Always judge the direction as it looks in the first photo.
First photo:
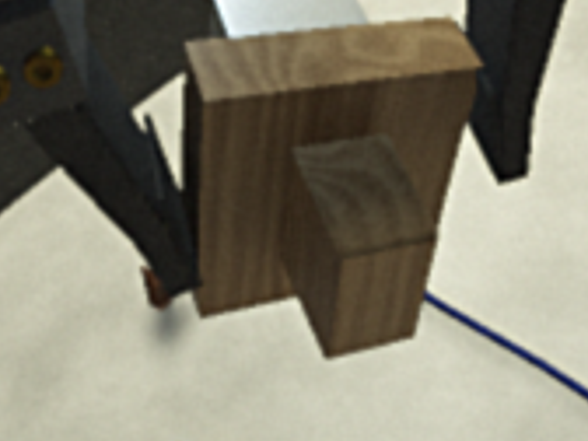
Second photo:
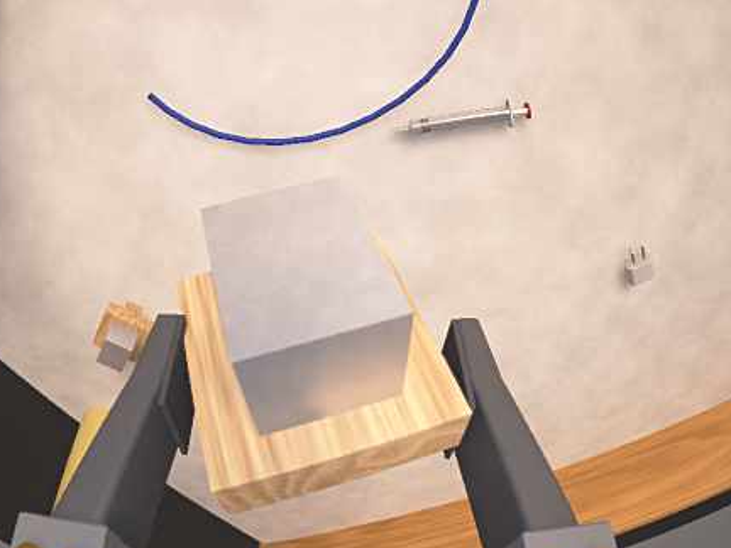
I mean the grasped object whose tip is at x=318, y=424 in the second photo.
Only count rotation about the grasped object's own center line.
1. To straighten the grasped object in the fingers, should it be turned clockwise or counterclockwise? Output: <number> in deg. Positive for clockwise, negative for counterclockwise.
-17.0
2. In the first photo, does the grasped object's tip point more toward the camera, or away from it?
toward
